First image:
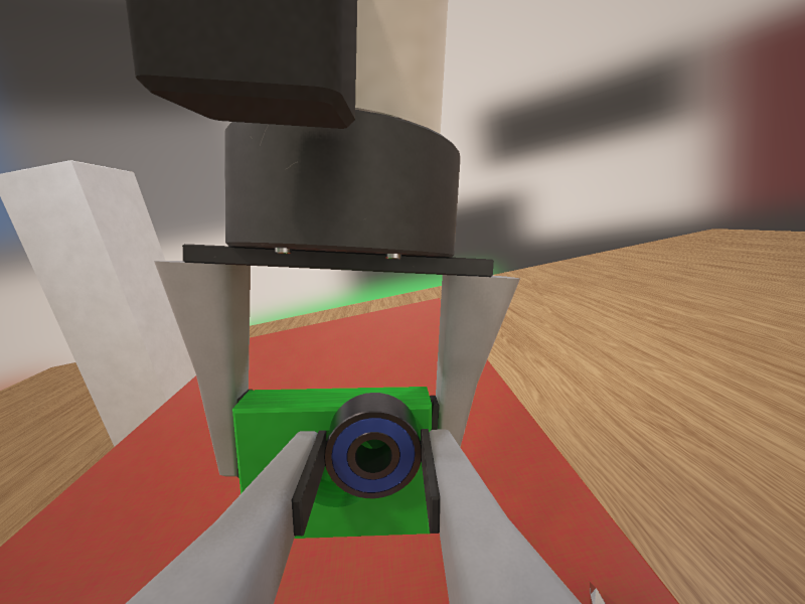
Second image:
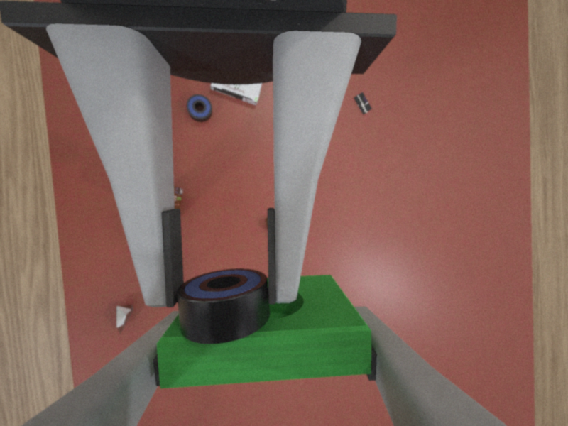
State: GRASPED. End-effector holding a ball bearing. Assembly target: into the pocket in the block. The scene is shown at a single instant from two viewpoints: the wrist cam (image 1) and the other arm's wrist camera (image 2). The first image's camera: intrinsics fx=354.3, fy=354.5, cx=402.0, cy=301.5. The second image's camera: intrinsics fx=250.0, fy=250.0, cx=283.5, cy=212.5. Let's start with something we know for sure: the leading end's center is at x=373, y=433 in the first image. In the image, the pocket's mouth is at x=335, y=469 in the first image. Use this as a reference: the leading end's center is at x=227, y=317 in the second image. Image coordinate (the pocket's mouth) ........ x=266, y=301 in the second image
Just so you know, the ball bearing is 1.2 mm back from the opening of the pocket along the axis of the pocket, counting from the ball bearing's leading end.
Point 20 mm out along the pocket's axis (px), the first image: x=325, y=513
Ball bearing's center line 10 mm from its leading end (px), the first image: x=373, y=451
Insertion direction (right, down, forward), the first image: [-0.04, -0.18, 0.98]
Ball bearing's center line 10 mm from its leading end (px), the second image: x=224, y=289
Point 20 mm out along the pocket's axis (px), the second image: x=264, y=252
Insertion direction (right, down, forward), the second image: [0.03, 1.00, 0.09]
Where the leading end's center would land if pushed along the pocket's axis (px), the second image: x=227, y=320
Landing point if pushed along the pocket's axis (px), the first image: x=373, y=431

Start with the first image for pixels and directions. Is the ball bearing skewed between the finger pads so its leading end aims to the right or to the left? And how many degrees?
Left, 3 deg

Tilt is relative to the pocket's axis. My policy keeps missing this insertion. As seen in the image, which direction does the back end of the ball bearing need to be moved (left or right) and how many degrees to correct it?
Left, 2 degrees

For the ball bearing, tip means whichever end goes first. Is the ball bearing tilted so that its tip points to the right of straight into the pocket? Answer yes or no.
no

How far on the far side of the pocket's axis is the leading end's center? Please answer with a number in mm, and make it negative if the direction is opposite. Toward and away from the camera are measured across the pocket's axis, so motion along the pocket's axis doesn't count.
-15.9

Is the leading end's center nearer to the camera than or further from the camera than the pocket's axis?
Nearer
